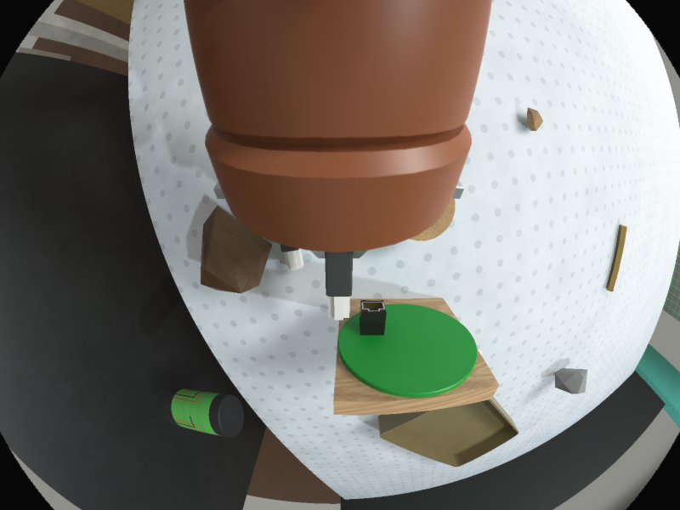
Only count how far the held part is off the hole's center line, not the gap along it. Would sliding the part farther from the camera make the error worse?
No

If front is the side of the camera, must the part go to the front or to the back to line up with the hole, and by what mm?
To the back, 12.1 mm.

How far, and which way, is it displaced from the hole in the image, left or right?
19.9 mm left
